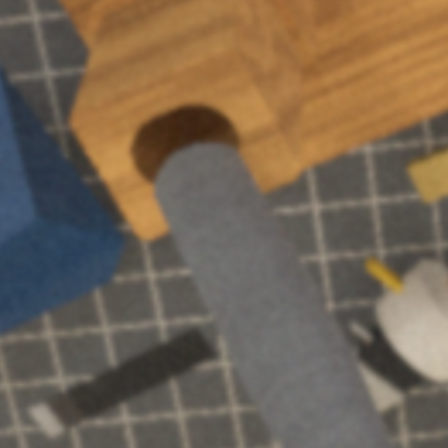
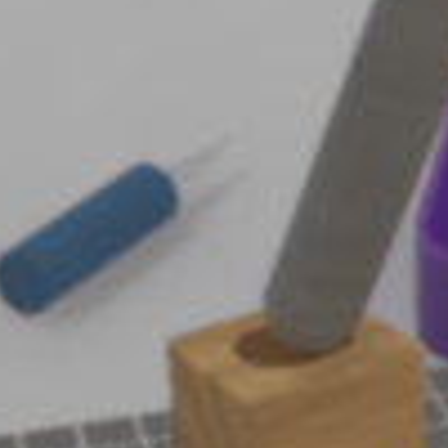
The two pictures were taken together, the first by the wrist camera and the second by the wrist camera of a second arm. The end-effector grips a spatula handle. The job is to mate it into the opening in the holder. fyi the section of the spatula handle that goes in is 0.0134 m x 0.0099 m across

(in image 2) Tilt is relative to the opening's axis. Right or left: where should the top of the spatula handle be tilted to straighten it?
left
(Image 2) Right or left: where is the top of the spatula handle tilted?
right
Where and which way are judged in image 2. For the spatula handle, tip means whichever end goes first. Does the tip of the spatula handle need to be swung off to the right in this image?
Yes.
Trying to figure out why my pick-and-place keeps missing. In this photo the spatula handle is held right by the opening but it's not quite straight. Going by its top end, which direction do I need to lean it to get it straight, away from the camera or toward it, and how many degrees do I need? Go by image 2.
Away from the camera, 5°
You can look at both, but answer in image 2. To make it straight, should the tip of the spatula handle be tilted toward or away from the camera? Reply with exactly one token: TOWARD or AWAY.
TOWARD
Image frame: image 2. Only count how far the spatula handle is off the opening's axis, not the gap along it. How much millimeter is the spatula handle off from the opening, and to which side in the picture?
1.0 mm to the right
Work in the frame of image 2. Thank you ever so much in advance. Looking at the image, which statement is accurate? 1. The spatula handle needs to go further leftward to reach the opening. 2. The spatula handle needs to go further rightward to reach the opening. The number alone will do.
1
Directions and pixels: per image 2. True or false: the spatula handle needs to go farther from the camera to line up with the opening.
True
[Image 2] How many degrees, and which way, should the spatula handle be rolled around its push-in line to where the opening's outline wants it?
9° counterclockwise.
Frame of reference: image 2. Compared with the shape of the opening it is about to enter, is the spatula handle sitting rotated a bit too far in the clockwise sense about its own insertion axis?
Yes
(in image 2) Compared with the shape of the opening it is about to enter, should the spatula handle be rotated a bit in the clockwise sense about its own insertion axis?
No
